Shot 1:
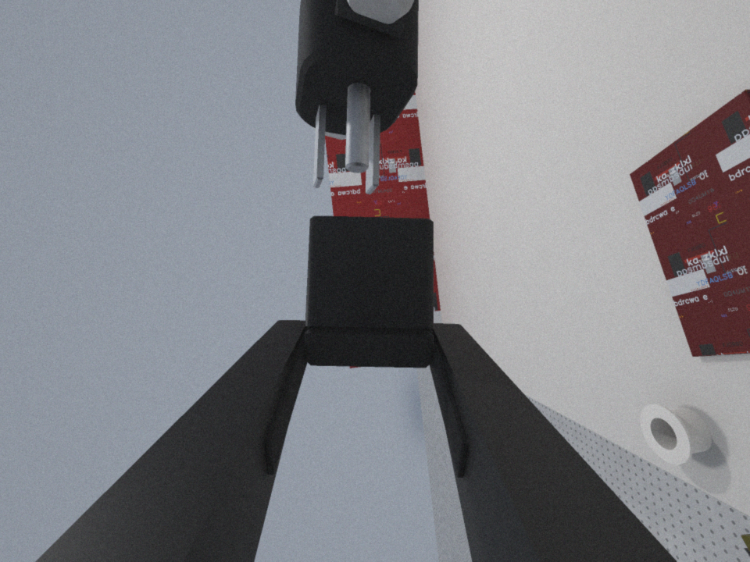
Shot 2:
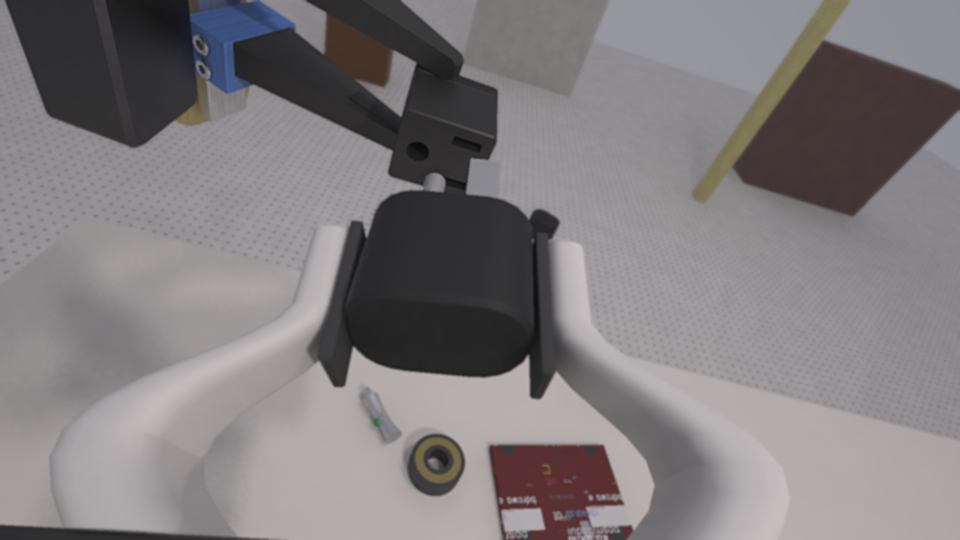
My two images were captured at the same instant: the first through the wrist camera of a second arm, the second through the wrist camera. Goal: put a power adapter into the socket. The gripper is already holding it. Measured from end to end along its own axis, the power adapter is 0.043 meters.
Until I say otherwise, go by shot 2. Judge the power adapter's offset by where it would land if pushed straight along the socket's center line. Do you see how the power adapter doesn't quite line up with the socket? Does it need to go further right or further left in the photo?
It needs to go further left.
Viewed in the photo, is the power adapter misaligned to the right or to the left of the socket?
Right
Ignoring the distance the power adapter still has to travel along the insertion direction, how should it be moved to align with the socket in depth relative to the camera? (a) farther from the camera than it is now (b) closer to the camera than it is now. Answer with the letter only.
a
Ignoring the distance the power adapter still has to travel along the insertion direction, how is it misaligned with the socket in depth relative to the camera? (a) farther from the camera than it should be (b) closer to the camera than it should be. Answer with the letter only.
b
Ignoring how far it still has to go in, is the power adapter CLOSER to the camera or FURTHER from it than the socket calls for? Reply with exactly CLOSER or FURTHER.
CLOSER
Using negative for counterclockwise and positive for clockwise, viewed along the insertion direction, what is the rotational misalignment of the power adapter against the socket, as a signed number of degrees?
-15.6°
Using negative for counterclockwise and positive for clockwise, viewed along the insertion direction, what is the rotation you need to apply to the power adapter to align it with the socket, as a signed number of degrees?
+15.6°
